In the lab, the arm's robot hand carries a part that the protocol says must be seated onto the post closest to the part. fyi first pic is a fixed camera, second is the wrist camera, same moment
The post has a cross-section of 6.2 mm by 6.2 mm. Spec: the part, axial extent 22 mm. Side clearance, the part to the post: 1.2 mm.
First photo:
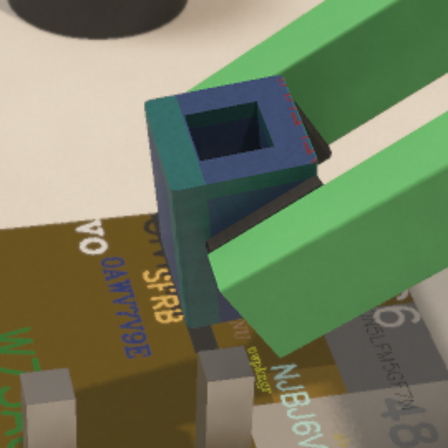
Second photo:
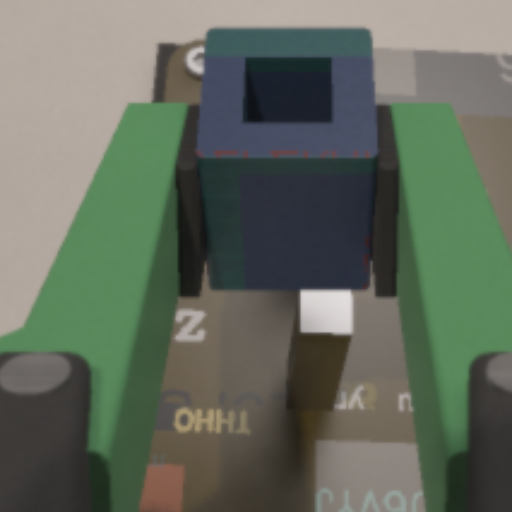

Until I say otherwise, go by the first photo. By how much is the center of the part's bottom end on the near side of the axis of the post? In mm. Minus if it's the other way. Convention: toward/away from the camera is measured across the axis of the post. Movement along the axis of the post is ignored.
5
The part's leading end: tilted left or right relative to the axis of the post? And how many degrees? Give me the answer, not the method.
6 deg right
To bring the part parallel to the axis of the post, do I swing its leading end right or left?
left
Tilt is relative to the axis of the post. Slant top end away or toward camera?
away
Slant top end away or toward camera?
away
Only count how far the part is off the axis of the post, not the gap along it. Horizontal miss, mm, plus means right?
1 mm
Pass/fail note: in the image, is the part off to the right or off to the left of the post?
Off to the right
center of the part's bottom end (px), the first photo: x=241, y=270
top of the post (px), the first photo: x=225, y=363
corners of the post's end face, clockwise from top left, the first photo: x=197, y=351, x=243, y=345, x=254, y=376, x=207, y=382
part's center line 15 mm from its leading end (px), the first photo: x=232, y=176
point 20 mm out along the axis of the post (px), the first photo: x=230, y=240
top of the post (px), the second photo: x=326, y=308
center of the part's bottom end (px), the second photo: x=289, y=225
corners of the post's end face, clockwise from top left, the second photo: x=300, y=283, x=351, y=285, x=352, y=333, x=299, y=331
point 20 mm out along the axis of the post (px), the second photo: x=343, y=225
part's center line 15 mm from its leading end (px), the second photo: x=288, y=135
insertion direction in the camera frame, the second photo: [-0.08, 0.66, 0.74]
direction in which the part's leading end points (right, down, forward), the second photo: [0.00, 0.75, 0.66]
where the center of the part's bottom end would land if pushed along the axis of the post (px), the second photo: x=278, y=306
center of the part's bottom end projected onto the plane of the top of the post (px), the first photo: x=236, y=392
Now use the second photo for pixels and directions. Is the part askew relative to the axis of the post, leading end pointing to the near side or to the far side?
near side
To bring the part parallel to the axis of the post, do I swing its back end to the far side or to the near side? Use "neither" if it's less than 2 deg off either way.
near side
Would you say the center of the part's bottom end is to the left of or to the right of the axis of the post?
left
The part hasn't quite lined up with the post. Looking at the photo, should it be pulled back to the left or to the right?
It should be pulled back to the right.
